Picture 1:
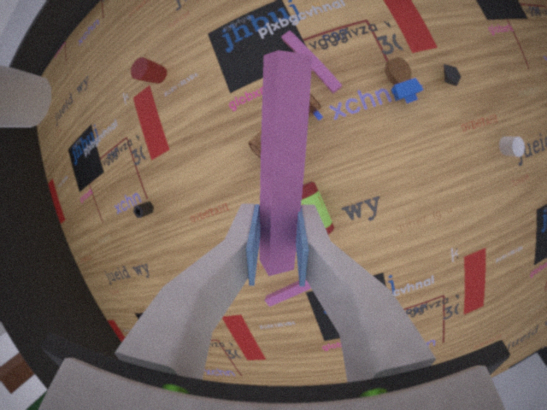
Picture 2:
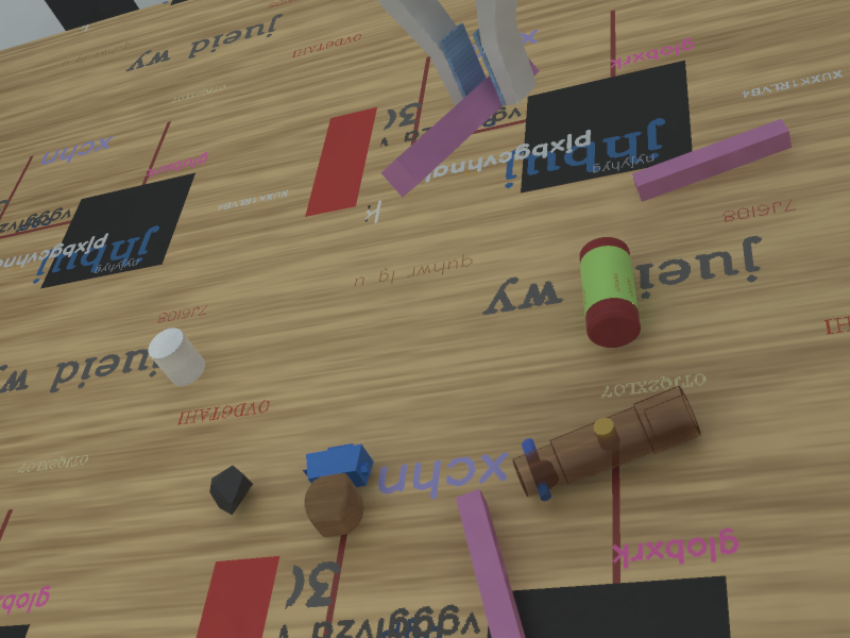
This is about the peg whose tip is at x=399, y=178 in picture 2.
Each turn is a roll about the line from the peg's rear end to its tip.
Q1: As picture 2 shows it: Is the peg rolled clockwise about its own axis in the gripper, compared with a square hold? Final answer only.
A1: No

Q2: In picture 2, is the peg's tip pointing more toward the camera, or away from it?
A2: Toward

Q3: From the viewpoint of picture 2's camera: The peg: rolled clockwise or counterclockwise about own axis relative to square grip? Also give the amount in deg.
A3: Counterclockwise, 24°

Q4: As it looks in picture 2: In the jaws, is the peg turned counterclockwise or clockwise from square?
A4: Counterclockwise
